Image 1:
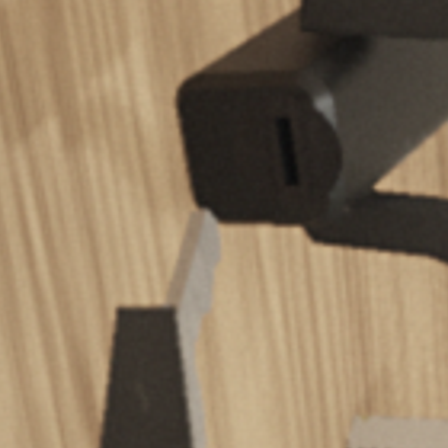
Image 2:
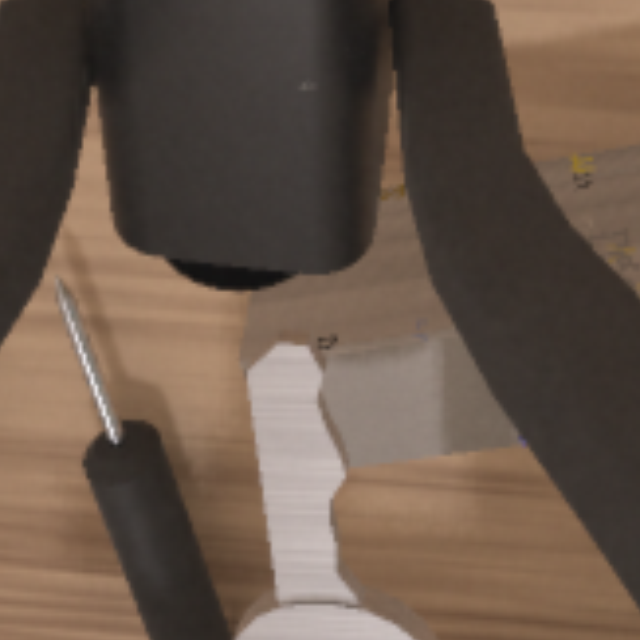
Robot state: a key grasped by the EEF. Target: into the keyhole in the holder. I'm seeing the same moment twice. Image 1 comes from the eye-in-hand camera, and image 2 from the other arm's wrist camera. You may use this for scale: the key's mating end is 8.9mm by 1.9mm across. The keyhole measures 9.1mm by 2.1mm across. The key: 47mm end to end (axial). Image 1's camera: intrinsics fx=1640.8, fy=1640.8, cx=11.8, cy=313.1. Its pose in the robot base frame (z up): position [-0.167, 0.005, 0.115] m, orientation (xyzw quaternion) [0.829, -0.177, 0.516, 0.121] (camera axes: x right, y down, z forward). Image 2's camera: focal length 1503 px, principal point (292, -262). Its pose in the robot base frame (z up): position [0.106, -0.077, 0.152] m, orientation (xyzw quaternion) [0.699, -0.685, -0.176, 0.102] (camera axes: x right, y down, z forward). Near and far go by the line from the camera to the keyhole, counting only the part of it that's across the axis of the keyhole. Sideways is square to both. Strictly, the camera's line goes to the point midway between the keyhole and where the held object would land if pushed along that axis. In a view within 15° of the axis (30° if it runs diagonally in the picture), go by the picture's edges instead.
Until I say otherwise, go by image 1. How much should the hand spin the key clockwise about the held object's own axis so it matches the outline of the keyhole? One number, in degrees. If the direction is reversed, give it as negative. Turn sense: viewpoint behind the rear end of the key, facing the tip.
1

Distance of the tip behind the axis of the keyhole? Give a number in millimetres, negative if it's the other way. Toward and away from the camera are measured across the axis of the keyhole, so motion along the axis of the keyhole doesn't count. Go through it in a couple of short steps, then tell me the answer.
Image 1: tip at (210, 230), keyhole at (287, 151)
Image 2: tip at (293, 337), keyhole at (242, 212)
Let g be the gap along the axis, d the offset away from image 1's camera, and s the offset downward in image 1
s ≈ 1.9 mm
In image 1 it looks 12.9 mm out along the axis: 0.54 g + 0.84 d - 0.01 s = 12.9
In image 2 it looks 10.8 mm out along the axis: 0.64 g - 0.53 d + 0.56 s = 10.8
Solving: g = 18.2 mm, d = 3.7 mm
Answer: 3.7

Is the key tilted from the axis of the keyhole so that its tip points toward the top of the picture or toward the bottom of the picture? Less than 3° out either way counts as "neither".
up

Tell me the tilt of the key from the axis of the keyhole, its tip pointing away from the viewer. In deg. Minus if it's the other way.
11

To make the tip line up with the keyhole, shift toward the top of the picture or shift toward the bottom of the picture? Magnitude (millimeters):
1.9 mm up

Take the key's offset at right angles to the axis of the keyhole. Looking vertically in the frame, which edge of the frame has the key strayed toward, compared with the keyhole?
The bottom edge
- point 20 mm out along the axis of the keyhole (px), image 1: (213, 208)
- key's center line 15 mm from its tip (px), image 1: (193, 296)
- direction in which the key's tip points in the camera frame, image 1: [0.23, -0.53, 0.81]
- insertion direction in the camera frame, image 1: [0.56, -0.41, 0.72]
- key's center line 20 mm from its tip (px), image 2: (319, 531)
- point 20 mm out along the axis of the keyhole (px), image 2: (251, 364)
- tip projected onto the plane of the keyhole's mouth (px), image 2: (289, 198)
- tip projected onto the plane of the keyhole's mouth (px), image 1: (277, 177)

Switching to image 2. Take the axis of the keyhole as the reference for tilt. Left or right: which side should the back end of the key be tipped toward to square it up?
Left

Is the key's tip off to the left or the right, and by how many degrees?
The left, 5°

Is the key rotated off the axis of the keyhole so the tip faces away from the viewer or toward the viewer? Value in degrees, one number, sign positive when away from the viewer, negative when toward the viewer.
21

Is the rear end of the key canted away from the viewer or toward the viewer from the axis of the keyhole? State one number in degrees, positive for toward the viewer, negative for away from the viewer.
21

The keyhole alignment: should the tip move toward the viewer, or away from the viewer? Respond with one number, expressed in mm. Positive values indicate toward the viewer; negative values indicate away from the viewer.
1.2

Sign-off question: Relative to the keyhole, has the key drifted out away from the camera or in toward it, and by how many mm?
Out away from the camera, 1.2 mm
